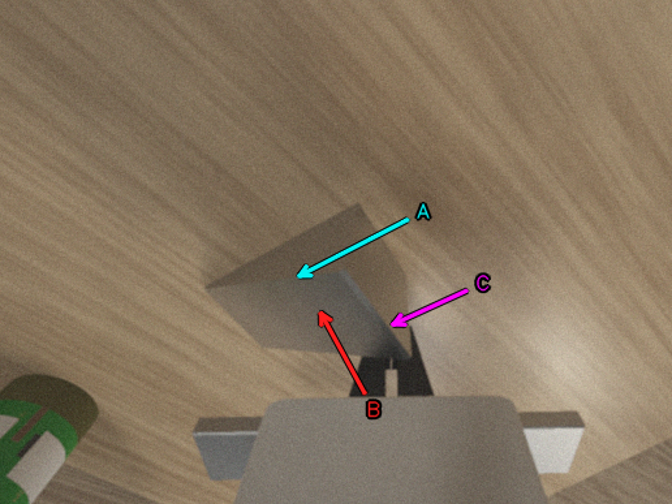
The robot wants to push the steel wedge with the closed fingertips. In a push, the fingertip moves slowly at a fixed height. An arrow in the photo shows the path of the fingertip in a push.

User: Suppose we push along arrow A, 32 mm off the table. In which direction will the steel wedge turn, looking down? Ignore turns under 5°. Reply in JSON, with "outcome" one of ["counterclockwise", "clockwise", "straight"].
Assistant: {"outcome": "counterclockwise"}
